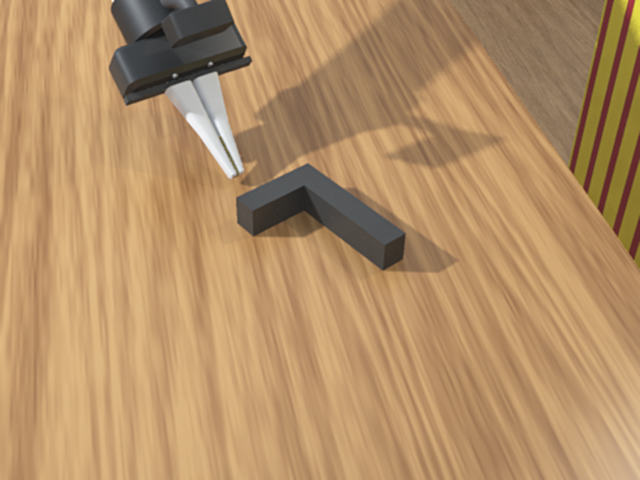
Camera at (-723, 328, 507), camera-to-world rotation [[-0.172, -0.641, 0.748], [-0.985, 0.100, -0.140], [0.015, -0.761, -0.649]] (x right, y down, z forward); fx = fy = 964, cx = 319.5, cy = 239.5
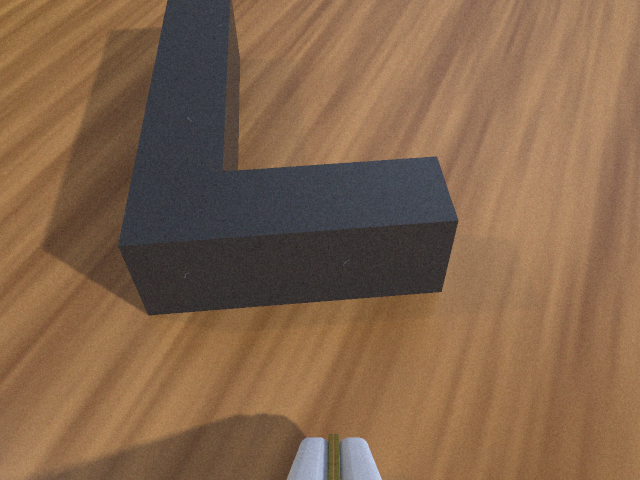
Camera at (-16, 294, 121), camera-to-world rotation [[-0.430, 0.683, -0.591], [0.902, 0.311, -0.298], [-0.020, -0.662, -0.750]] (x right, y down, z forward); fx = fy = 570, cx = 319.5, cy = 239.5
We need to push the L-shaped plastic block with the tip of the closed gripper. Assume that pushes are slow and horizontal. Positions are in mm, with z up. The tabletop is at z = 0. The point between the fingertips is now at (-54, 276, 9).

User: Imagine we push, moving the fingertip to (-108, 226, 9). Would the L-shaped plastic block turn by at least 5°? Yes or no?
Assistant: No

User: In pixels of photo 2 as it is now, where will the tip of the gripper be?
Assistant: (249, 203)

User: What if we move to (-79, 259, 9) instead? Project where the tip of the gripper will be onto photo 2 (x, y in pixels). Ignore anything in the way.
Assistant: (308, 328)

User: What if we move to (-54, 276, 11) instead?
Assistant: (334, 451)

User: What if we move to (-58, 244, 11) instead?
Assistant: (203, 372)
